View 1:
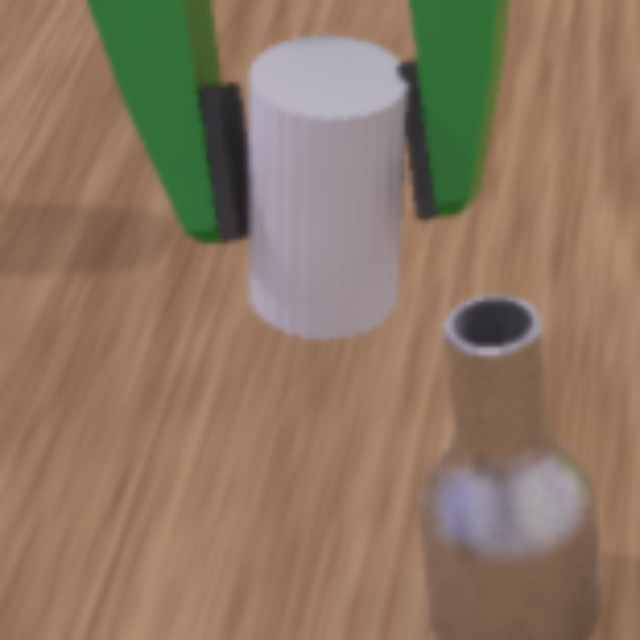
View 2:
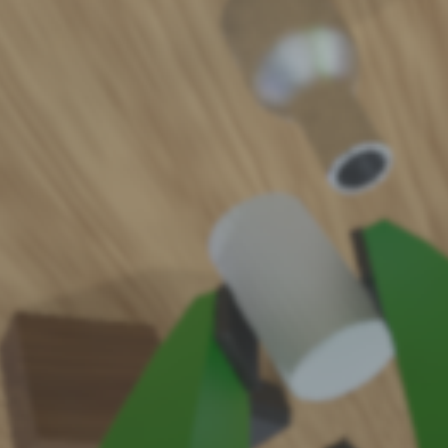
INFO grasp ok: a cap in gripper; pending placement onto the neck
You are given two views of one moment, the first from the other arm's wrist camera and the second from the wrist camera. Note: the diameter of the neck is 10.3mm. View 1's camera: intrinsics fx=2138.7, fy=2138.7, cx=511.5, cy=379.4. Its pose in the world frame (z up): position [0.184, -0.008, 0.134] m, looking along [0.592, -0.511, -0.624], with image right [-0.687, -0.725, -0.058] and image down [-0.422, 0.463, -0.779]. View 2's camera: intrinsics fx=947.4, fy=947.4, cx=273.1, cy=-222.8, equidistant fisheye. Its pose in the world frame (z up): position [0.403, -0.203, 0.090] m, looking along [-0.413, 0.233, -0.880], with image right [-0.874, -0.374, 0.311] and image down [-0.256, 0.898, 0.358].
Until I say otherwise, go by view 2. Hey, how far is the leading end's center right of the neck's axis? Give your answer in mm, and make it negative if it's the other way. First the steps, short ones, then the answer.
Leading end at [257, 232], neck at [361, 169]
Gap along the axis ≈ 3.0 mm
Pushed straight on, it lands at [251, 217]
Its miss has a component of 120.1 px left
Scale that way ≈ 6.72 px/mm
Offset = 120.1 / 6.72 = 17.9 mm
Answer: -17.9

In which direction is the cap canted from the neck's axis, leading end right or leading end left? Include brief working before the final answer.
Leading end at [257, 232]
20 mm back along its center line: [321, 326]
If it were straight, that would be at [303, 336]
The difference has a component of 20.4 px right
At about 7.56 px/mm, that's 20.4 / 7.56 = 2.7 mm
Its rear end leans asin(2.7 / 20) = 8° that way, so its leading end points left
Answer: Left
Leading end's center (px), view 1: [323, 293]
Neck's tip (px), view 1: [492, 323]
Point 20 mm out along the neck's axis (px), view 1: [479, 163]
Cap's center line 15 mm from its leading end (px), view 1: [326, 175]
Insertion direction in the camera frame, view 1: [0.06, 0.78, 0.62]
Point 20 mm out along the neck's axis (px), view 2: [417, 265]
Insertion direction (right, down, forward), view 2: [-0.31, -0.36, 0.88]
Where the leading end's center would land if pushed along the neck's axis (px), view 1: [326, 316]

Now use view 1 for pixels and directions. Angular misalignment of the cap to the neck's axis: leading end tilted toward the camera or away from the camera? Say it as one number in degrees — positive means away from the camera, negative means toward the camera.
1
